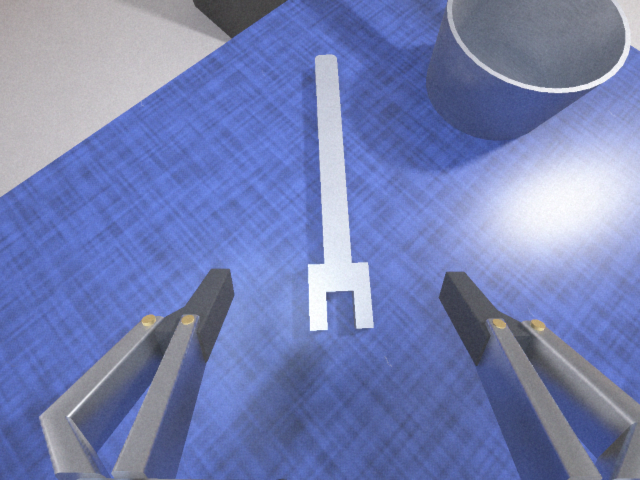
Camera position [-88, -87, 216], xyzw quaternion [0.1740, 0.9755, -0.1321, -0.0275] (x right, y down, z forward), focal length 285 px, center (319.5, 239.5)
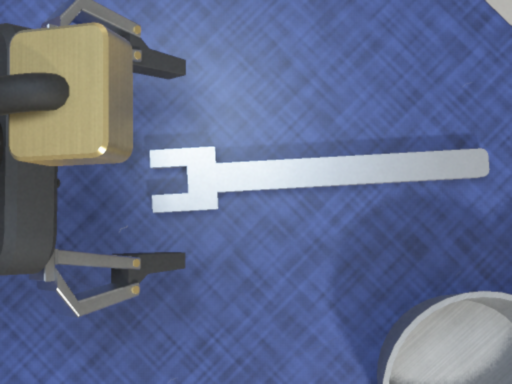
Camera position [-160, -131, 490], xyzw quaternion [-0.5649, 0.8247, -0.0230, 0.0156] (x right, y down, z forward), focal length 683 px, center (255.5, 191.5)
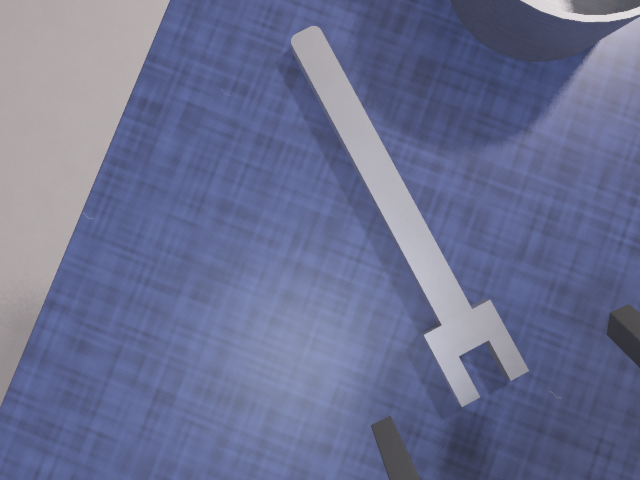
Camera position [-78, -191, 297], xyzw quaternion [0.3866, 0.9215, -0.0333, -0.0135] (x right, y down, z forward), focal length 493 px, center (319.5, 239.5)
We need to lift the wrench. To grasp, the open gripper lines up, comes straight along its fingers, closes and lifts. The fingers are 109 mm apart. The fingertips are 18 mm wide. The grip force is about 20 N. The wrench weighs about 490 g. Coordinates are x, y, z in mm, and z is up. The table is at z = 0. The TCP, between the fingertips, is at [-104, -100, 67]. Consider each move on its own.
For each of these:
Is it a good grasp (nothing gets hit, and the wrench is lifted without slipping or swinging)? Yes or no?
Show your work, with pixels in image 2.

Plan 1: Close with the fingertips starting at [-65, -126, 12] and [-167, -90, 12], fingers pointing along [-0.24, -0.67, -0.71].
Open fingertips: [200, 106] and [204, 261]
Their height above the table: 12 mm
Way in: clear.
The fingers overlap it by 8 mm from their tips.
Width at the pads: 43 mm
Once gripped, the pads press on it head-on.
Weight: about 490 g
Center of mass: [303, 173]
That's more twist than the pads can resist.
Answer: No

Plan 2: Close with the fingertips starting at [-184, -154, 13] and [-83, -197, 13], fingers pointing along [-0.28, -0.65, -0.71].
Open fingertips: [298, 250] and [302, 95]
Their height above the table: 13 mm
Way in: clear.
The fingers overlap it by 7 mm from their tips.
Width at the pads: 20 mm
Once gripped, the pads press on it about 5° from head-on.
Weight: about 490 g
Center of mass: [303, 173]
The pads can hold that.
Answer: Yes

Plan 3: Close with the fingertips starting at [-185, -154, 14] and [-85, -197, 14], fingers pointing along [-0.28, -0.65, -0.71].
Open fingertips: [299, 251] and [303, 96]
Their height above the table: 14 mm
Way in: clear.
The fingers overlap it by 5 mm from their tips.
Width at the pads: 19 mm
Once gripped, the pads press on it about 5° from head-on.
Weight: about 490 g
Center of mass: [303, 173]
The pads can hold that.
Answer: Yes
